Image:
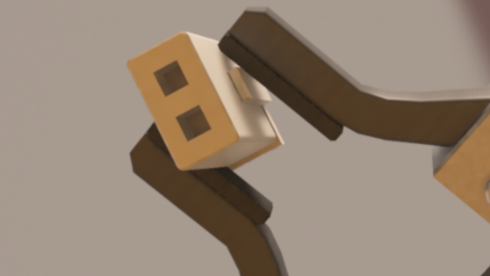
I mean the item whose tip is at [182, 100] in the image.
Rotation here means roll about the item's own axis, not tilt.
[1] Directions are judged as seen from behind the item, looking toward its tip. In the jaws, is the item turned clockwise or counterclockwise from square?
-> Counterclockwise
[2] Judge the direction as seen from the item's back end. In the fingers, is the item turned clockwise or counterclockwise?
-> Counterclockwise
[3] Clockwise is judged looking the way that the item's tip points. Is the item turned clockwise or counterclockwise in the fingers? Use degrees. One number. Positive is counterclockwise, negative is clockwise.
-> 21
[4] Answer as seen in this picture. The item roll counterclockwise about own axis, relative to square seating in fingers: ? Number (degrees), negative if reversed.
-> -21
